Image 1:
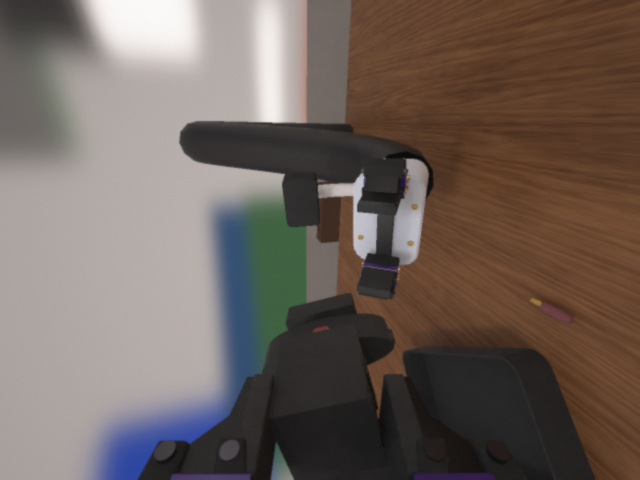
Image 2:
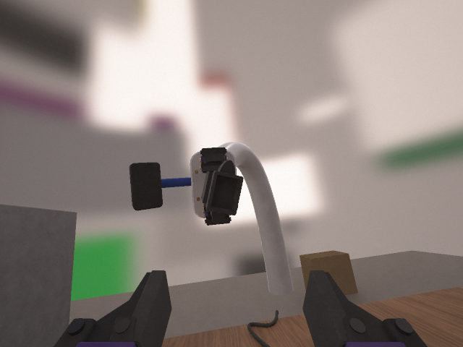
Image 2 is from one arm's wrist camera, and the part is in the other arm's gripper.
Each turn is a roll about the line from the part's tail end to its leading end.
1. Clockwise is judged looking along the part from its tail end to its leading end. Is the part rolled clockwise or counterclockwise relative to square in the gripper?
counterclockwise
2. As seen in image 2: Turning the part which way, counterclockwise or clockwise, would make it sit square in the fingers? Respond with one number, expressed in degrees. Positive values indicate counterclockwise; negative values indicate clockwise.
16
